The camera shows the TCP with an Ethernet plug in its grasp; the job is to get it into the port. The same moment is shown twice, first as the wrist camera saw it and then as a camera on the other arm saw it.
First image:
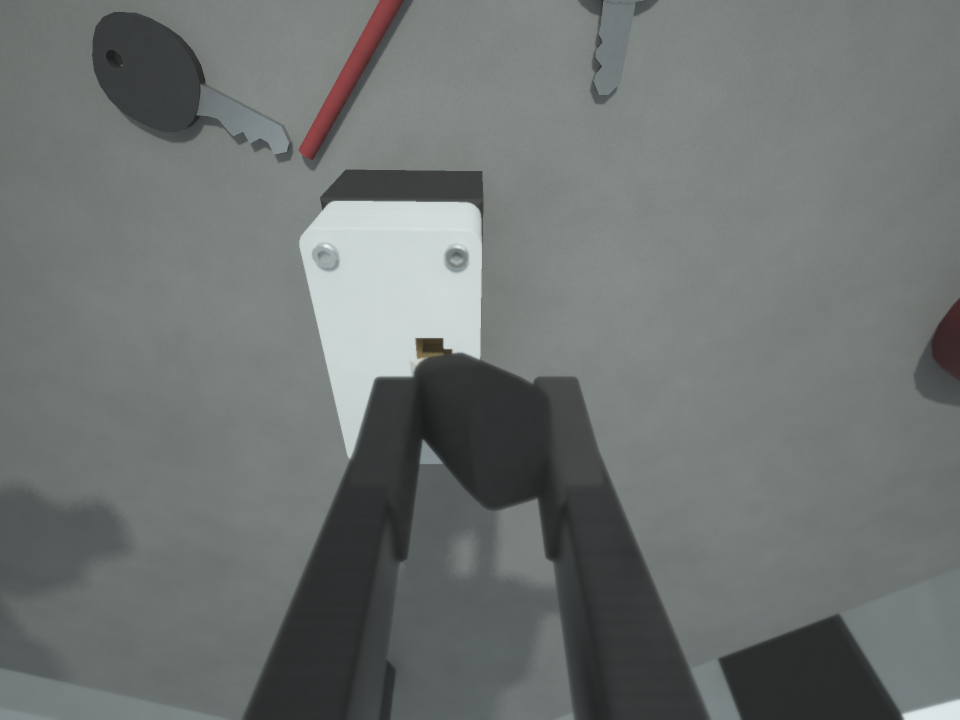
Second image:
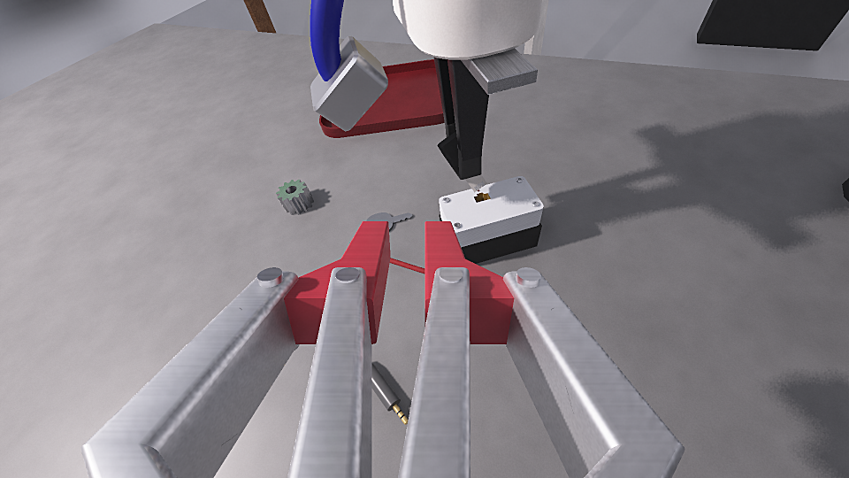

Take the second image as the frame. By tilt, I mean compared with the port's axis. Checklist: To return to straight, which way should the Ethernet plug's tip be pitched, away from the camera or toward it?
The tip should be pitched 14° away from the camera.
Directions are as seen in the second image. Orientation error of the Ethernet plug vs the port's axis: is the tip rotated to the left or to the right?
Right
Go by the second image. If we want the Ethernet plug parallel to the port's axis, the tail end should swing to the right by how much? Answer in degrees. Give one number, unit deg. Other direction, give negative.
+31
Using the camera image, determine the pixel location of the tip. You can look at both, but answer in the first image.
(426, 382)
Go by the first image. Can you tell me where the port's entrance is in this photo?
(430, 357)
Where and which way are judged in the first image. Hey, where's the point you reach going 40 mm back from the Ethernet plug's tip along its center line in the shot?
(500, 438)
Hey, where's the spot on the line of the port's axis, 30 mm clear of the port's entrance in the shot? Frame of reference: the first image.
(418, 444)
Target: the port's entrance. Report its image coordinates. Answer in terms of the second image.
(482, 197)
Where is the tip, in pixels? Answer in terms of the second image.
(479, 186)
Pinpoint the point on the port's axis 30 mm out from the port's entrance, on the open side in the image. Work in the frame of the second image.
(482, 168)
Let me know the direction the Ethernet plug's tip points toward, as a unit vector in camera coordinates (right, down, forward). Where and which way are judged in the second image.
[0.58, 0.68, 0.45]
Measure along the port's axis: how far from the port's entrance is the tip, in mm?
13 mm
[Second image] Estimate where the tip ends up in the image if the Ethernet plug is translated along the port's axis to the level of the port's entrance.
(479, 198)
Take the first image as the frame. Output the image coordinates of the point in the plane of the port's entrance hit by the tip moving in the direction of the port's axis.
(430, 351)
